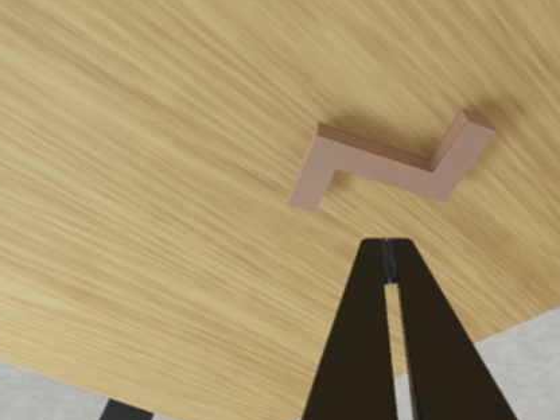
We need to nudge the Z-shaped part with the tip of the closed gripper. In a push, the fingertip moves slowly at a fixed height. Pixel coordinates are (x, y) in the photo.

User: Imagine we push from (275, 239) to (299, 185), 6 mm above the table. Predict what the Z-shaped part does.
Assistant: It slides, and turns clockwise by about 10° (seen from above).
